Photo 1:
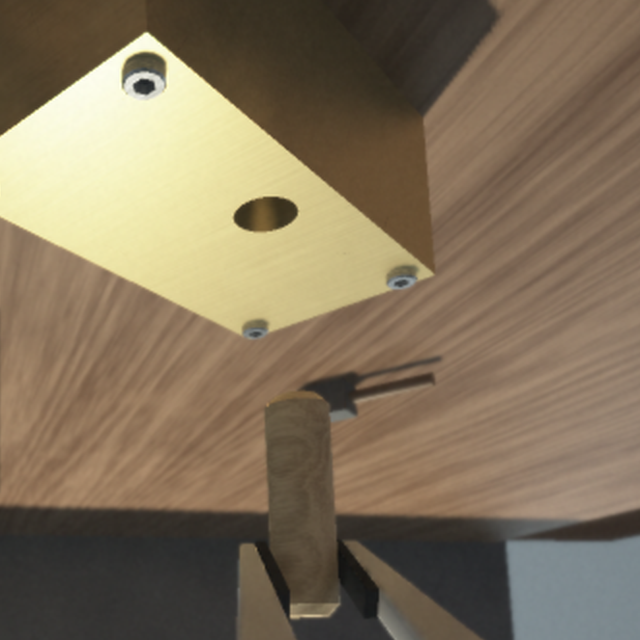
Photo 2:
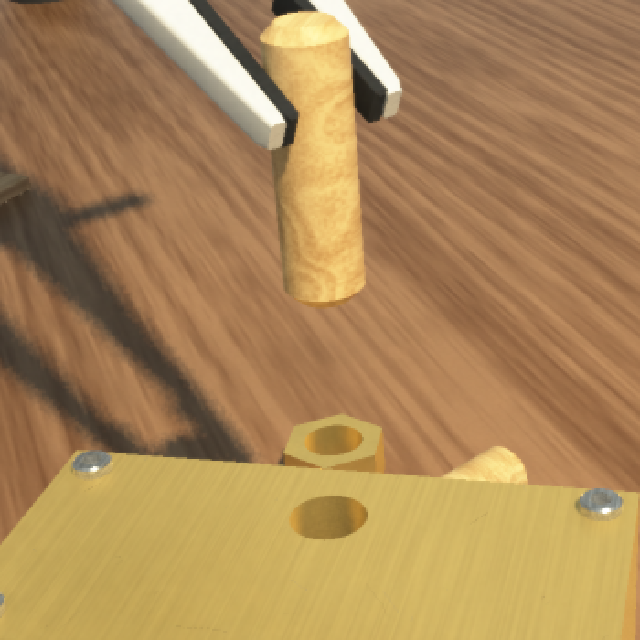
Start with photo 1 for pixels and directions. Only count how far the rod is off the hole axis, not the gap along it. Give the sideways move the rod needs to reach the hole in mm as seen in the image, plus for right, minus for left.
-4 mm

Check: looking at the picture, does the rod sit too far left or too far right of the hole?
Too far right
